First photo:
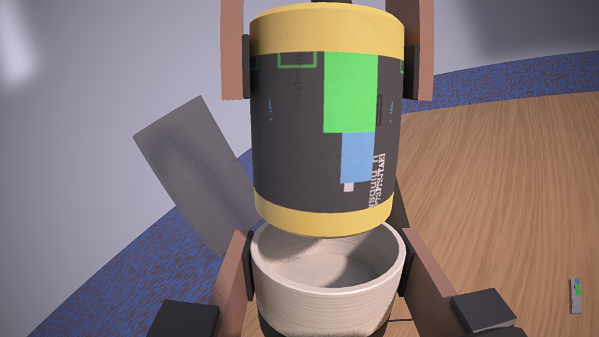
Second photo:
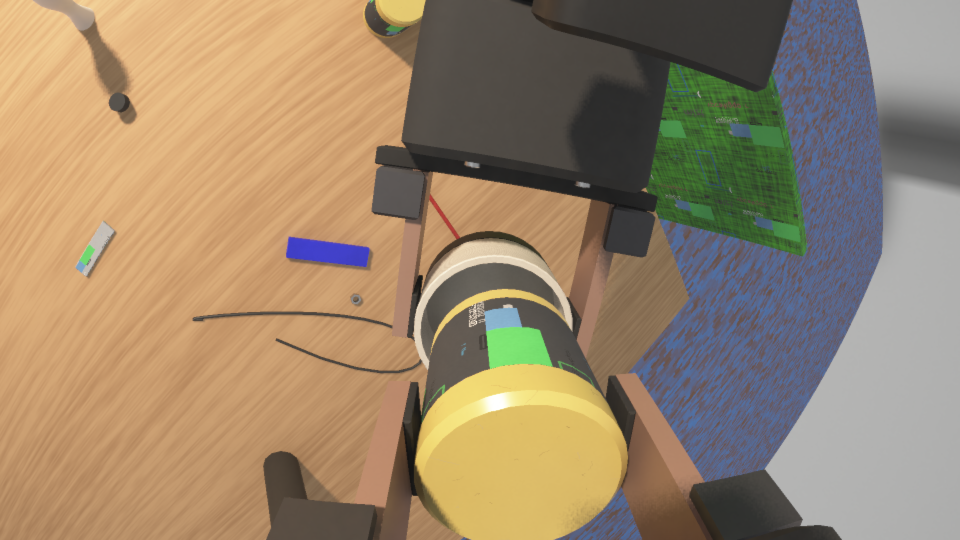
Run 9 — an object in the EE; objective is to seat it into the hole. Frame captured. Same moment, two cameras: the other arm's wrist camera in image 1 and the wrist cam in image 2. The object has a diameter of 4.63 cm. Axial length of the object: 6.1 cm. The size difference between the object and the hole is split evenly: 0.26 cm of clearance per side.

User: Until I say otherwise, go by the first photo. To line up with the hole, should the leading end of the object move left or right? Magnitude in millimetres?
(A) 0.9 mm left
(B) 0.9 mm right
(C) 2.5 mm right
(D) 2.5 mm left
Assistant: C

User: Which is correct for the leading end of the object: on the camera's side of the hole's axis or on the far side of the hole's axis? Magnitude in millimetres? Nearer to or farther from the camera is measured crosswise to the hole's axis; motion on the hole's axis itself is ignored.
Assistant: 0.5 mm to the far side

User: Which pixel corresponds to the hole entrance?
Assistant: [328, 240]

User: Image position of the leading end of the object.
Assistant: [323, 205]

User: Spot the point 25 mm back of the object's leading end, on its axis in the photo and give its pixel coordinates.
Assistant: [325, 134]

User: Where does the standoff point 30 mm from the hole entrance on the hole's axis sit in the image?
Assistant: [332, 161]

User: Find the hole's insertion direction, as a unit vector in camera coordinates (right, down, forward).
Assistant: [0.00, 0.95, 0.31]

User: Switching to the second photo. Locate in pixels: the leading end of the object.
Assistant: [503, 354]

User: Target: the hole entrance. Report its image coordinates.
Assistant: [493, 333]

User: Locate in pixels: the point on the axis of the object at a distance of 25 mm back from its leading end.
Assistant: [509, 395]

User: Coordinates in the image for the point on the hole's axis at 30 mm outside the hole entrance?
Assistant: [499, 376]

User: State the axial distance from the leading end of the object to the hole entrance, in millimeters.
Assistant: 13.6

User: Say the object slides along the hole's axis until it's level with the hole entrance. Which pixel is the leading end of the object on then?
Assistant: [500, 336]

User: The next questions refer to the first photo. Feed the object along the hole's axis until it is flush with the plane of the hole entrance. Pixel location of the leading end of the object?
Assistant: [321, 239]

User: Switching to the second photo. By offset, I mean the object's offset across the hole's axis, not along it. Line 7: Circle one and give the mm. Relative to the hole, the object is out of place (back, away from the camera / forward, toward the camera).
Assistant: Back, away from the camera, 1.5 mm
